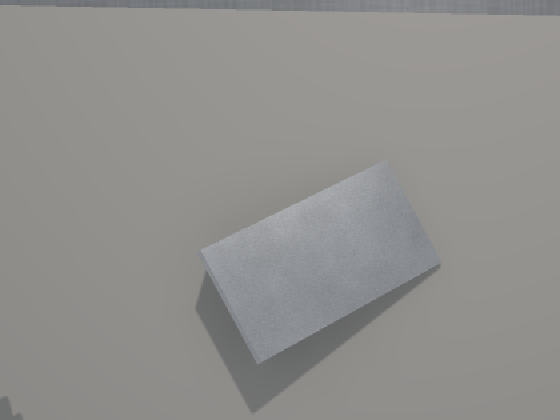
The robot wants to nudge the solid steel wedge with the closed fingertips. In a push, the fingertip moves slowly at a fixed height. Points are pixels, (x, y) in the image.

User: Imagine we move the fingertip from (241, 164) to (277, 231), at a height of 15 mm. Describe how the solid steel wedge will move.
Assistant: It slides along with almost no turn.
